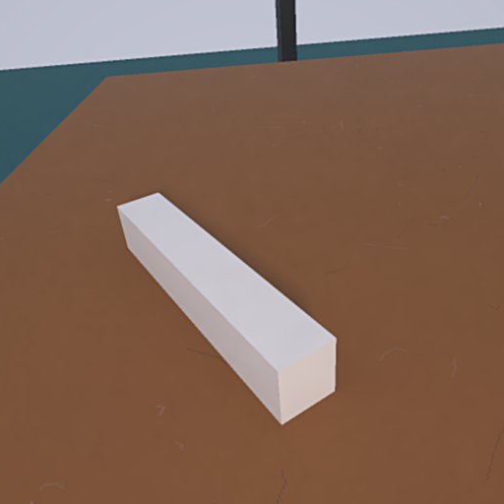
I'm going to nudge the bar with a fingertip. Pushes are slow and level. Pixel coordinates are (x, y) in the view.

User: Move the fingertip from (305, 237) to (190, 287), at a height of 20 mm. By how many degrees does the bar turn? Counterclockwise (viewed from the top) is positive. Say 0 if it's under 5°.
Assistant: -23
